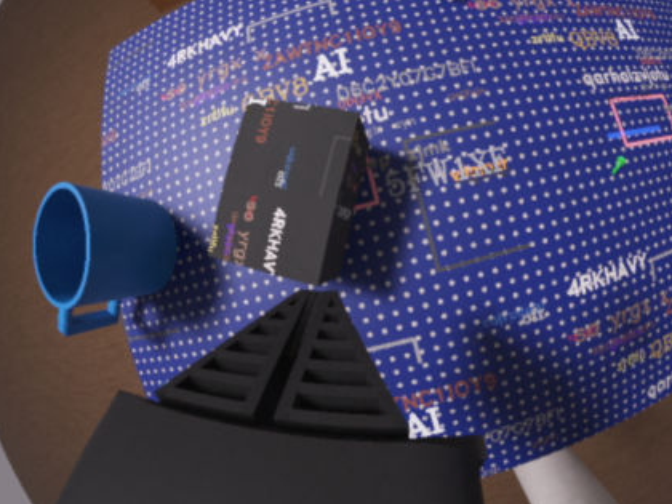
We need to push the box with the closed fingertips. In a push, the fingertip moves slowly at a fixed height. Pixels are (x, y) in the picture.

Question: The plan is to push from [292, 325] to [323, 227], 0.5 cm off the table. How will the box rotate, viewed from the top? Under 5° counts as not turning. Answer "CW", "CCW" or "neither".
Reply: CCW
